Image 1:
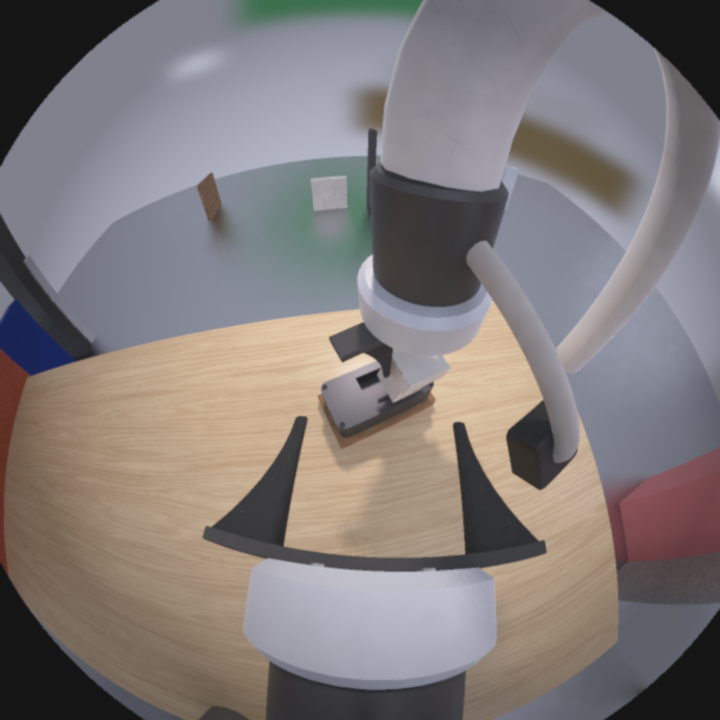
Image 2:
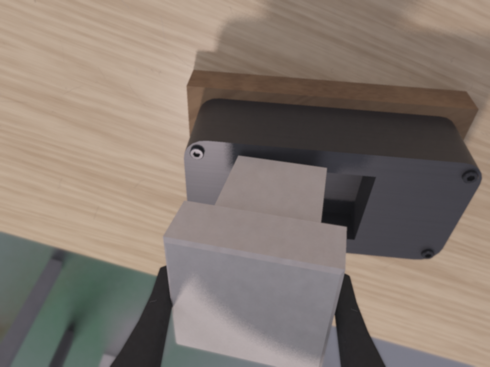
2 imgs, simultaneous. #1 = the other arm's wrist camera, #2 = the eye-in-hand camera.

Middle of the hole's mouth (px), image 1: (378, 385)
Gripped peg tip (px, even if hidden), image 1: (398, 383)
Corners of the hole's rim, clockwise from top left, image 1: (355, 378), (386, 365), (402, 392), (370, 407)
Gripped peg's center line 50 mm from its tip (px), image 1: (414, 358)
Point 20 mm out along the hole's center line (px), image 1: (379, 376)
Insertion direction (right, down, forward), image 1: [-0.04, 0.52, 0.85]
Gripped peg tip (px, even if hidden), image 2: (278, 196)
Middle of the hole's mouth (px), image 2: (319, 206)
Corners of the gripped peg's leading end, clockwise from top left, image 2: (240, 156), (324, 168), (314, 233), (239, 220)
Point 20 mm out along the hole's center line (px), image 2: (322, 243)
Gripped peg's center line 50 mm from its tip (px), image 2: (252, 295)
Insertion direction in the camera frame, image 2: [0.09, -0.66, 0.75]
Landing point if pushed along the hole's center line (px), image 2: (279, 187)
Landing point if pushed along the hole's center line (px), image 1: (397, 385)
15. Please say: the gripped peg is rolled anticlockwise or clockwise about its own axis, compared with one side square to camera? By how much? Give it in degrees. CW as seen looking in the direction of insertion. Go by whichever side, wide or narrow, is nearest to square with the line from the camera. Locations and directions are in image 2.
Anticlockwise, 8°
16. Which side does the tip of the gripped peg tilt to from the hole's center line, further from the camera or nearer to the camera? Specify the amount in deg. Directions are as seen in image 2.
Further, 8°
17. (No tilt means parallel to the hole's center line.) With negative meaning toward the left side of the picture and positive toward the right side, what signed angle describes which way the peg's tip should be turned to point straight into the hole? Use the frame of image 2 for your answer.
-7°
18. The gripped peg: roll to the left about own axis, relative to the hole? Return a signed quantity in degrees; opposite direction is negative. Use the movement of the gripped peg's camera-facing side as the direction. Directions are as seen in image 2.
+2
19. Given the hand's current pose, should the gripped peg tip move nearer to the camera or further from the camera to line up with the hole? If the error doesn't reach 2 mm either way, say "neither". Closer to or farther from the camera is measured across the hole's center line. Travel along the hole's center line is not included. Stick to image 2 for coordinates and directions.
Further
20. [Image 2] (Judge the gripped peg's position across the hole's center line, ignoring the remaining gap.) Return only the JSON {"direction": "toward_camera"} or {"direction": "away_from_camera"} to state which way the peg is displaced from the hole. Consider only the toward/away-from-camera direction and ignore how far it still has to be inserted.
{"direction": "toward_camera"}
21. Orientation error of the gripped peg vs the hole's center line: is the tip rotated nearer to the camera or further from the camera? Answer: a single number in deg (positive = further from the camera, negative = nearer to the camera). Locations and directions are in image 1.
0
